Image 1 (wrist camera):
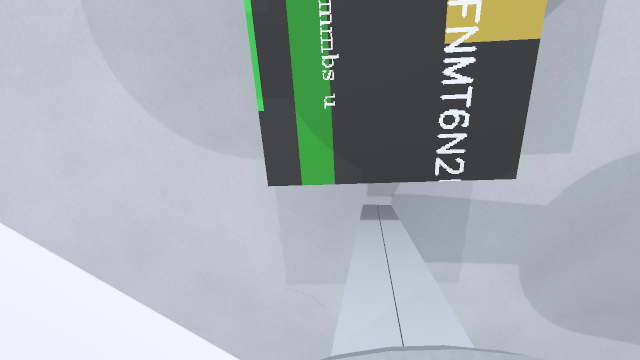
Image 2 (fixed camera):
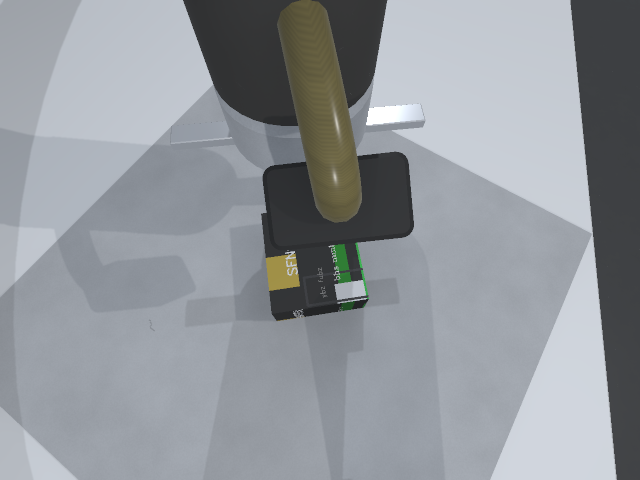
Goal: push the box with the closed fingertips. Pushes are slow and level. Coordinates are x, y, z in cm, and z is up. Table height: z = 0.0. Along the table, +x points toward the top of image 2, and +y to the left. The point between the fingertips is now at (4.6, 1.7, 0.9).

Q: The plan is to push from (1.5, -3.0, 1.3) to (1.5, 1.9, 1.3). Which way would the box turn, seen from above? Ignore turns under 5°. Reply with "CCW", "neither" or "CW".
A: CCW
